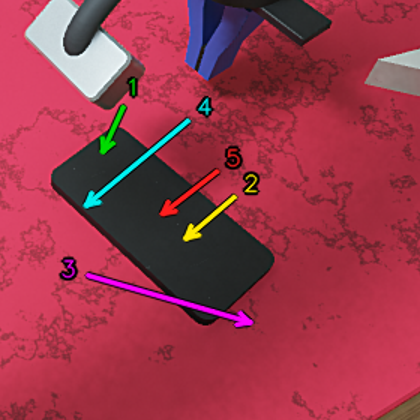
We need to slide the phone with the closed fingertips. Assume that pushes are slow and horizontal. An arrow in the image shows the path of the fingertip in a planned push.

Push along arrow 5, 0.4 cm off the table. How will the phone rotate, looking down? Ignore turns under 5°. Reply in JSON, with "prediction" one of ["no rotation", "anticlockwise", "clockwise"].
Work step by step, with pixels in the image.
The push goes from [217, 171] to [162, 213].
In the image, it goes mostly left.
The center of mass is at [157, 218].
The push's line passes through the center of mass.
Pushing left, through the center of mass, slides it with almost no turn.
Answer: {"prediction": "no rotation"}
